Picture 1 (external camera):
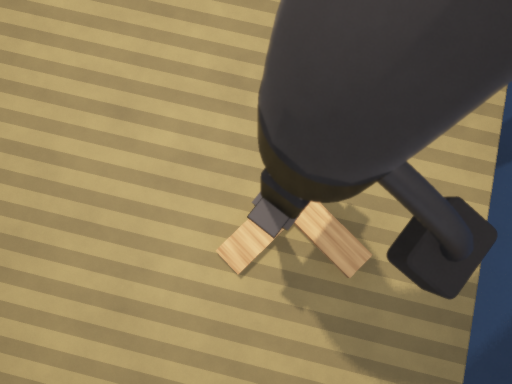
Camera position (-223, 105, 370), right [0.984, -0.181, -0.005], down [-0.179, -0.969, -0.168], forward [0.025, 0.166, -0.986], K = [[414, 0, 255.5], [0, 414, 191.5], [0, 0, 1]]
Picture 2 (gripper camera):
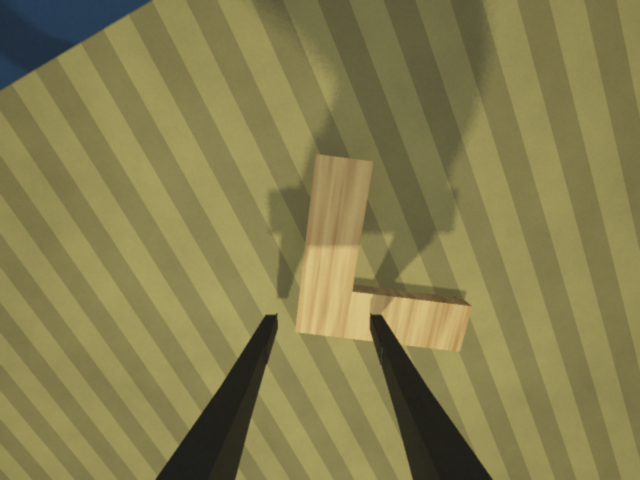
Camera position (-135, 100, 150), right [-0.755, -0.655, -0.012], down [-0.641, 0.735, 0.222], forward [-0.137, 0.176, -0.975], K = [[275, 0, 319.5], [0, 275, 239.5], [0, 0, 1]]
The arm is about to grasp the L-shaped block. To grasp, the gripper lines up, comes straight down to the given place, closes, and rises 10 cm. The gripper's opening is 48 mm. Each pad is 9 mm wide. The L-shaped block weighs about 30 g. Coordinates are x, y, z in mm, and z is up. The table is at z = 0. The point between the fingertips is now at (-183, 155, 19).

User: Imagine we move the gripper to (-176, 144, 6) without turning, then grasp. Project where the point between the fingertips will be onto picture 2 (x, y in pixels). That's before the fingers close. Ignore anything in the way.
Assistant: (325, 286)

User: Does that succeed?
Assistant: No.

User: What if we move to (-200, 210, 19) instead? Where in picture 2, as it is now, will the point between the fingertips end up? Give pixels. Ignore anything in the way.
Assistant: (280, 404)

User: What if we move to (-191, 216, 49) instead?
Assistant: (248, 454)

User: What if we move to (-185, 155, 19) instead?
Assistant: (325, 321)
